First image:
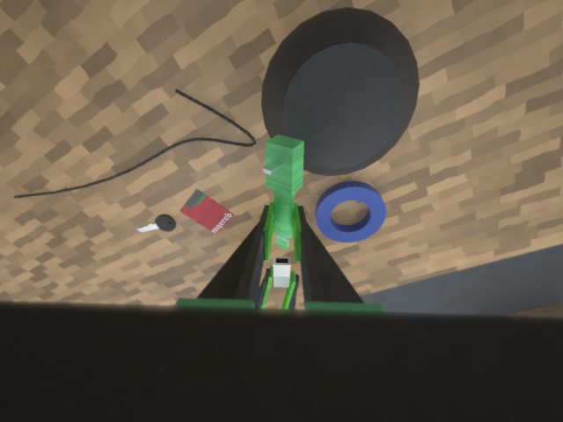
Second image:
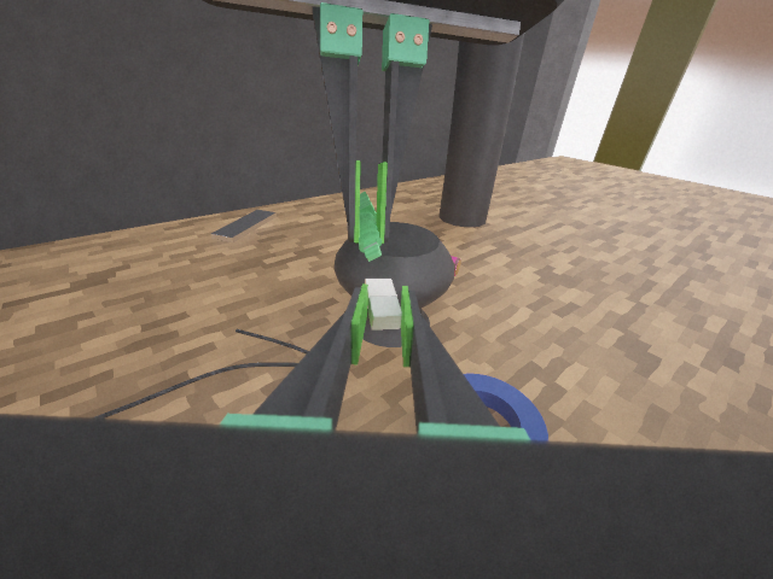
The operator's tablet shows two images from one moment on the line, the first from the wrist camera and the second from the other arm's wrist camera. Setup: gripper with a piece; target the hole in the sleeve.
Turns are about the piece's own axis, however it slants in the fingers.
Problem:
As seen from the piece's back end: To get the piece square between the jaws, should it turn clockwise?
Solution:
No

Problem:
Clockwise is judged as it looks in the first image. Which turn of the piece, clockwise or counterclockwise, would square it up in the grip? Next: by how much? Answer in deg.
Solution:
Counterclockwise, 31 degrees

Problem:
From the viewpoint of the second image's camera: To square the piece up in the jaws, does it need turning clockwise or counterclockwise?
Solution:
Clockwise

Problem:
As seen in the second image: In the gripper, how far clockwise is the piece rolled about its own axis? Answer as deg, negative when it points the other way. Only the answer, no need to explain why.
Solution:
-31
